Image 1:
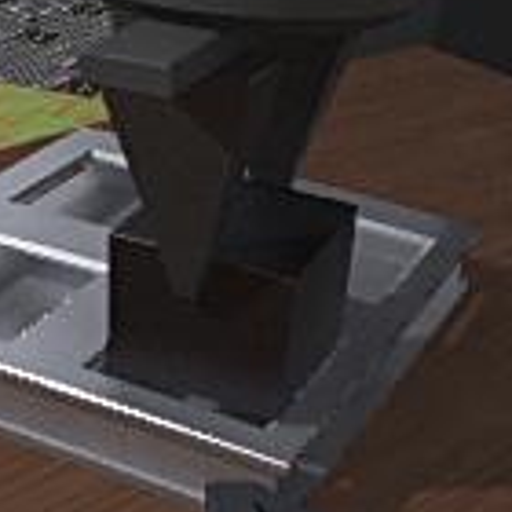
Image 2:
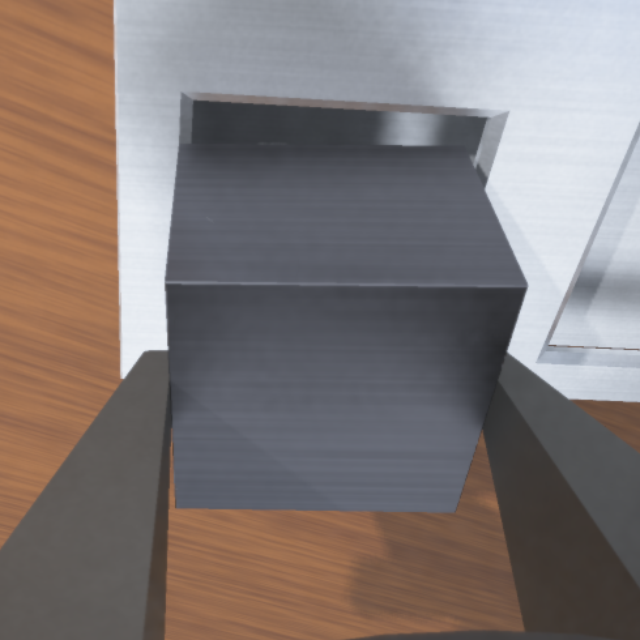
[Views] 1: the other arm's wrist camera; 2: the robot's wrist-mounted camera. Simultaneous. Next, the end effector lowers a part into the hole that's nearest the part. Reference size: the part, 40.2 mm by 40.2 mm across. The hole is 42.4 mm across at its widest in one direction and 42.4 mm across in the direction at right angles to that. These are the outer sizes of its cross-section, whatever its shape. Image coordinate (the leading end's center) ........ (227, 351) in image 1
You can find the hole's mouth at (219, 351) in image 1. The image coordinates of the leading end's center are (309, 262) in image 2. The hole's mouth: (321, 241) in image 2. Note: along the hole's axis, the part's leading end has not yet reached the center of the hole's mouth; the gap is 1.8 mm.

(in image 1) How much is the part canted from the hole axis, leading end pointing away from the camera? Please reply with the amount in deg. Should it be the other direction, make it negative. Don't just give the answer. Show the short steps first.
If it were straight, the part would be seen about 59° from end-on
It's seen about 58° from end-on
Its tail end leans 59 - 58 = 1° closer to the camera, so its leading end points farther from the camera
=> 1
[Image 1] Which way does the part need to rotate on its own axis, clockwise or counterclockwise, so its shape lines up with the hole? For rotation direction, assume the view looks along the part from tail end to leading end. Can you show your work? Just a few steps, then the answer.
Across its leading end, its midline runs from (147, 328) to (312, 375)
Matched to the hole, that would run from (149, 326) to (310, 378)
So it's rolled about 3° counterclockwise
=> clockwise
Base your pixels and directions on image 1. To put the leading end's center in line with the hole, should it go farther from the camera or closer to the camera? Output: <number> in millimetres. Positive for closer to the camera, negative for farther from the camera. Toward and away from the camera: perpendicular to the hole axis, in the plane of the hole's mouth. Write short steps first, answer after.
Image 1: leading end at (227, 351), hole at (219, 351)
Image 2: leading end at (309, 262), hole at (321, 241)
Let g be the gap along the axis, d the offset away from image 1's camera, and s the offset to the right in image 1
s ≈ 1.8 mm
In image 1 it looks 0.1 mm out along the axis: 0.86 g + 0.51 d = 0.1
In image 2 it looks -2.4 mm across the axis (right is positive): 0.99 d + 0.12 s = -2.4
Solving: g = 1.7 mm, d = -2.6 mm
=> -2.6
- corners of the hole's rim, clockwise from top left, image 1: (90, 365), (181, 289), (341, 338), (264, 424)
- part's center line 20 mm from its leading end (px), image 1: (234, 272)
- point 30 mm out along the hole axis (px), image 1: (228, 231)
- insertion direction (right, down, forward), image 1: [0.00, 0.79, 0.62]
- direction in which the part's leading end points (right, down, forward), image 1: [0.00, 0.77, 0.63]
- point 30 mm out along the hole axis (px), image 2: (345, 368)
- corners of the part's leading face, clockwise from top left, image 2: (178, 142), (464, 145), (416, 359), (185, 356)
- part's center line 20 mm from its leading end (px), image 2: (320, 344)
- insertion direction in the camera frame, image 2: [0.00, -0.66, 0.75]
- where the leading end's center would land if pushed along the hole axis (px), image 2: (308, 255)
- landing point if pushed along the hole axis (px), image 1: (227, 358)
